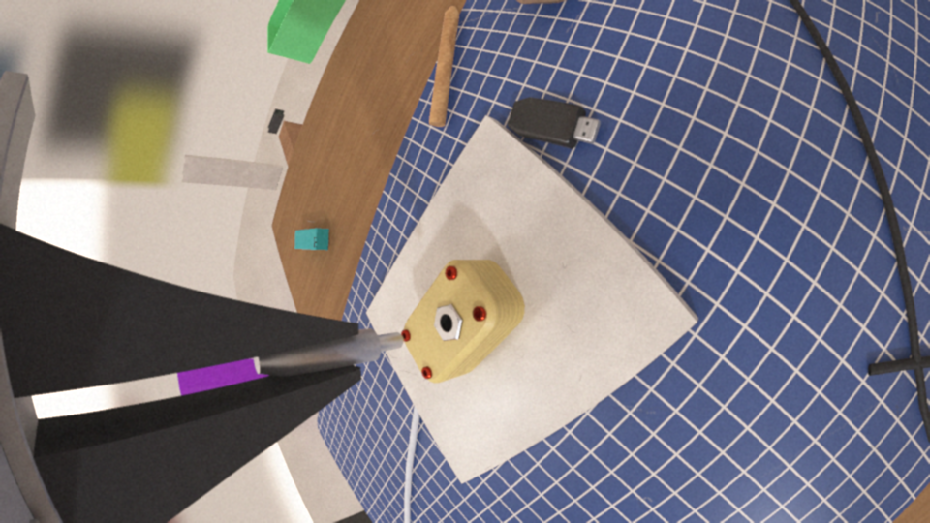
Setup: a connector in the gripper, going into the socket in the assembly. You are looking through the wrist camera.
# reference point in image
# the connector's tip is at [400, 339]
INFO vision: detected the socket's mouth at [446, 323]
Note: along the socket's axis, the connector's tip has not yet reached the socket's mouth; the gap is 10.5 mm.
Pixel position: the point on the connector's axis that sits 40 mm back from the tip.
[283, 357]

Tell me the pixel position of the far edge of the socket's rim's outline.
[440, 324]

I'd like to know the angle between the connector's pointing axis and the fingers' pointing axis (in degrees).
16°

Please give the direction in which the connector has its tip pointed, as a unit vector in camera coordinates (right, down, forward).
[0.68, 0.00, 0.73]

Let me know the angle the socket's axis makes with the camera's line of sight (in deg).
47°

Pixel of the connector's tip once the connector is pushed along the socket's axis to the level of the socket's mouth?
[424, 335]

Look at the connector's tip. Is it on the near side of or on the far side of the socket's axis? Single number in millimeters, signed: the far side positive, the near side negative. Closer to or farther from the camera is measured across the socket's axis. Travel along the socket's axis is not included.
12.3

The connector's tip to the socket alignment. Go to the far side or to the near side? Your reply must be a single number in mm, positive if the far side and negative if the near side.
-12.3

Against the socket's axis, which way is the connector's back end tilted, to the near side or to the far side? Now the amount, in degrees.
0°

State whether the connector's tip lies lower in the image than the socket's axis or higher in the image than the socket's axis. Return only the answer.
Lower

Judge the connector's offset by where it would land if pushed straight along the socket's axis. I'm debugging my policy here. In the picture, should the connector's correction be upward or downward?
Upward
